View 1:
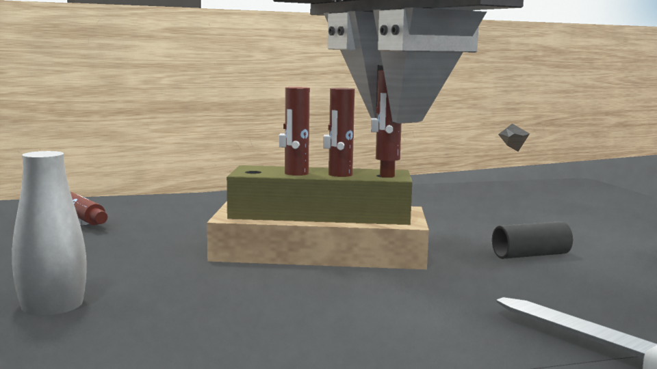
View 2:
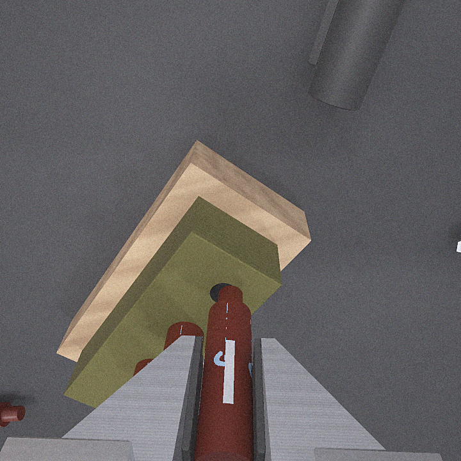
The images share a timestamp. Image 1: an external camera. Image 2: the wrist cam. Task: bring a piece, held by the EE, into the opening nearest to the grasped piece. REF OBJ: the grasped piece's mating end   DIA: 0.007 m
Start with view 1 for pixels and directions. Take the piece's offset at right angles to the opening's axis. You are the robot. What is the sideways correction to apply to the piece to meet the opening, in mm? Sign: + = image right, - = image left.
-1 mm
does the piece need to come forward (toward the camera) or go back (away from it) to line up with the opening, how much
back, 2 mm
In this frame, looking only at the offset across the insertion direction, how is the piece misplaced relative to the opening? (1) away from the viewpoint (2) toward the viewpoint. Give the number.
2
